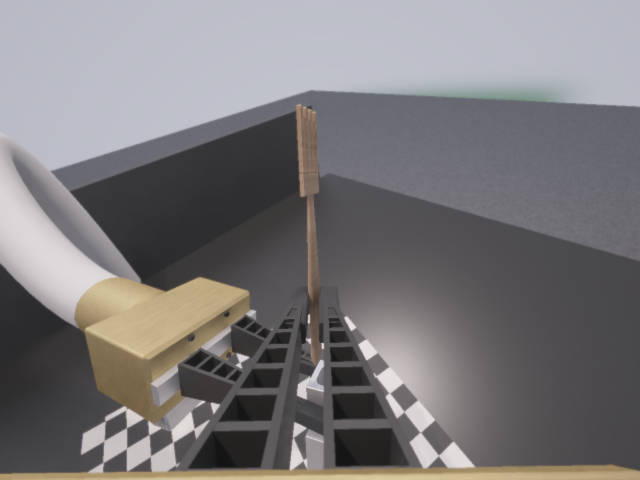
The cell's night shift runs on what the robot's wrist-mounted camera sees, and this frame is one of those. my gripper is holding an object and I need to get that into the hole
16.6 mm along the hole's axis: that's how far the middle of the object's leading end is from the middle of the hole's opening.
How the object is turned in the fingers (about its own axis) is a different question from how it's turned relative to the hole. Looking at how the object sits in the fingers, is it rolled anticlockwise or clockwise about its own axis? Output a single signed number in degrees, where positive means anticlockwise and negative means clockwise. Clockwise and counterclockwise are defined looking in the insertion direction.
-20
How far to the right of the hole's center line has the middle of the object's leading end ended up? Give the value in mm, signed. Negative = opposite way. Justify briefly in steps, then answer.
Leading end at (317,361), hole at (326,375)
Gap along the axis ≈ 16.6 mm
Pushed straight in, it lands at (318,385)
Its miss has a component of 8.8 px to the left
Scale that way ≈ 1.66 px/mm
Offset = 8.8 / 1.66 = 5.3 mm
So: -5.3
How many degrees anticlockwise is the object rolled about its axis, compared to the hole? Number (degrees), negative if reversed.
-1
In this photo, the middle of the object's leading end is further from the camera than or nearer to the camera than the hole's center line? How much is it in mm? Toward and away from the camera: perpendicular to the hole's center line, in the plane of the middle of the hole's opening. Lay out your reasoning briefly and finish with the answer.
Leading end at (317,361), hole at (326,375)
Gap along the axis ≈ 16.6 mm
Pushed straight in, it lands at (318,385)
Its miss has a component of 10.0 px nearer to the camera
Scale that way ≈ 1.25 px/mm
Offset = 10.0 / 1.25 = 8.0 mm
So: Nearer, 8.0 mm
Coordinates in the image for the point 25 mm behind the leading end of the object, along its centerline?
(315,322)
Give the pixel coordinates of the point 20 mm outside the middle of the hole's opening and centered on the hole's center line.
(325,347)
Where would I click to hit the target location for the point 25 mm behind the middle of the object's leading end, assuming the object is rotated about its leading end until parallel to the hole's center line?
(315,322)
